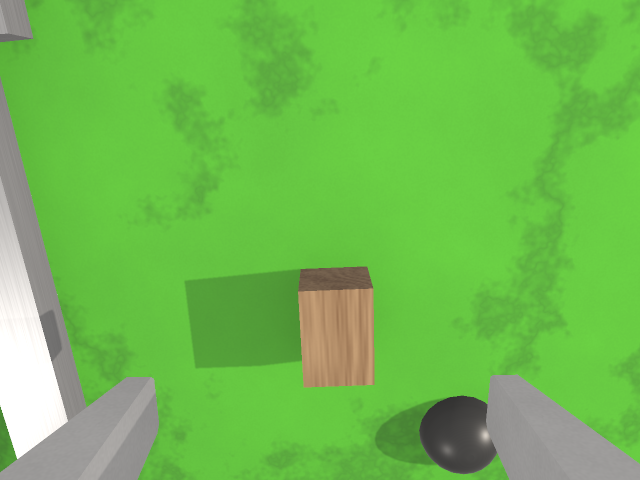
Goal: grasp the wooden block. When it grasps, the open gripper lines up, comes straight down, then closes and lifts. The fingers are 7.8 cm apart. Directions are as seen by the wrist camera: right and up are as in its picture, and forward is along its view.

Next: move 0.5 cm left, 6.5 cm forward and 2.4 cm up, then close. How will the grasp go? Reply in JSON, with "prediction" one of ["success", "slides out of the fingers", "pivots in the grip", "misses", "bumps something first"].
{"prediction": "success"}
